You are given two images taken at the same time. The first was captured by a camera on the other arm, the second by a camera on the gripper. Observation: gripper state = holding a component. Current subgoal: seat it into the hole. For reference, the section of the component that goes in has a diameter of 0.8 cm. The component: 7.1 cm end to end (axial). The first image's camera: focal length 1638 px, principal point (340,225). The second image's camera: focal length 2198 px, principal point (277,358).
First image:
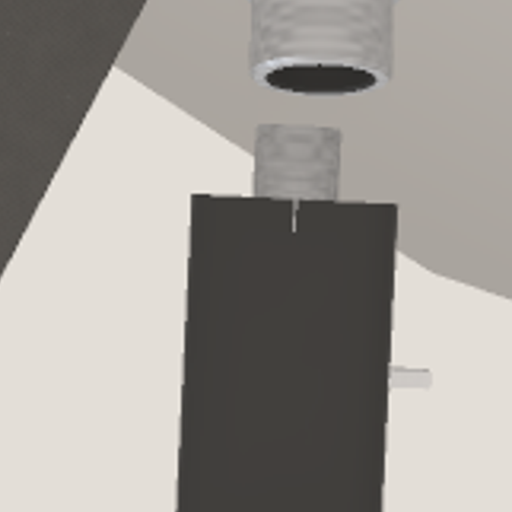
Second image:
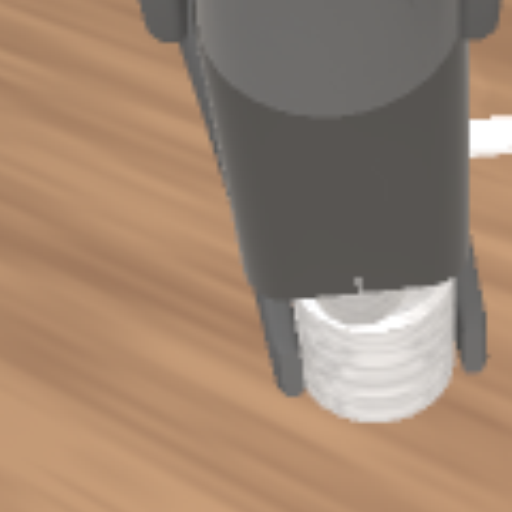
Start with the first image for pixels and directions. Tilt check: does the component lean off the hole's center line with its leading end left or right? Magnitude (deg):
Right, 2 degrees

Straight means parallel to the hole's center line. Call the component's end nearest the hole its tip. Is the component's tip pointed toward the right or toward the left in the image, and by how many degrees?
Toward the right, 2°

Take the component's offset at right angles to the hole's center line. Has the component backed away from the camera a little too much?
Yes

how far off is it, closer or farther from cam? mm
farther, 10.7 mm

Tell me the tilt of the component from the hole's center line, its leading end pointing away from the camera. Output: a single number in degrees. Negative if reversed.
-11

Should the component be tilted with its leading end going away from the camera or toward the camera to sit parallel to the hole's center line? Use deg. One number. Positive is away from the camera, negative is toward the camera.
11

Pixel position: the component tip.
(298,127)

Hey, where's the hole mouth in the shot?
(321,79)

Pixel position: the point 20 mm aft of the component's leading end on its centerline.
(288,340)

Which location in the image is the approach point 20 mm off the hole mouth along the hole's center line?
(317,306)

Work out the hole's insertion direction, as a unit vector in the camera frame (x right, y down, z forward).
[0.01, -0.98, 0.18]

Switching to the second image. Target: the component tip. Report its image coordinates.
(359,288)

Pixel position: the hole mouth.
(369,207)

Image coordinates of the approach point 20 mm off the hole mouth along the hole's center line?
(362,52)

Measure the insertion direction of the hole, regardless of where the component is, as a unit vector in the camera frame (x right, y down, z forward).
[0.06, 0.60, 0.80]

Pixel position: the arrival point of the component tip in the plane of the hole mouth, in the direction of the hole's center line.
(359,300)

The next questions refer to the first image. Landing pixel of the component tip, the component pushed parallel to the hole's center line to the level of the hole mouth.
(299,109)

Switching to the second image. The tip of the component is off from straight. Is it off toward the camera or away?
away

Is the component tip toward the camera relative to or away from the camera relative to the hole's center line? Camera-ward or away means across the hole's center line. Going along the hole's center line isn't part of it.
Toward

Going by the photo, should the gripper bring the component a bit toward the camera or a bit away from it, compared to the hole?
A bit away from the camera, 10.7 mm.
